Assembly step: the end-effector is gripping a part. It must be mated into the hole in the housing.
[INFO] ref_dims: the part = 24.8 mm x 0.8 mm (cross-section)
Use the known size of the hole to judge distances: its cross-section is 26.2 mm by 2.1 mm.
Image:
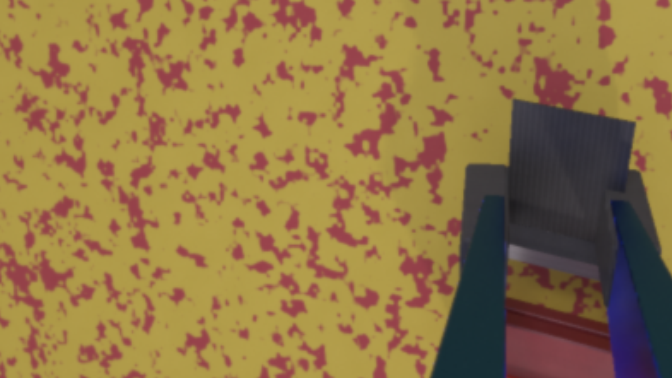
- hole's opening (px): (564, 325)
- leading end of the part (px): (555, 268)
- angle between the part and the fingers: 90 deg
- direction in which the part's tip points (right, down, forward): [-0.04, 0.84, 0.54]
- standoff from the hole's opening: 6.5 mm
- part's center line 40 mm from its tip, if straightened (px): (590, 93)
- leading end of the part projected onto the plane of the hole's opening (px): (550, 295)

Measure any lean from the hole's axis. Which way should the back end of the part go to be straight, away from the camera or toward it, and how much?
Away from the camera, 19 degrees.

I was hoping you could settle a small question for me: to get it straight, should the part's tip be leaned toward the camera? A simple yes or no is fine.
Yes

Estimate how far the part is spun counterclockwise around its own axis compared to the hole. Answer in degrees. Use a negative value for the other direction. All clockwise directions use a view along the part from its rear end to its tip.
-2

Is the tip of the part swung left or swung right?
It's swung right.

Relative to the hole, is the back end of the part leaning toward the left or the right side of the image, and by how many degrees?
Toward the left side, 4 degrees

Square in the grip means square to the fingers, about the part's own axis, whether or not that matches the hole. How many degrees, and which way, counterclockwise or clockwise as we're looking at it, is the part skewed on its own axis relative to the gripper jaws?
18 degrees clockwise

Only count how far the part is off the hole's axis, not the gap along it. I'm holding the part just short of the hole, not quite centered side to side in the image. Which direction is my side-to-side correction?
Rightward.

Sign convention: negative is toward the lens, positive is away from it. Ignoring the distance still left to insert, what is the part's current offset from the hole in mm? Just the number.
13.8

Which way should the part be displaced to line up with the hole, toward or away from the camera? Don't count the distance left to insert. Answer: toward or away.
toward
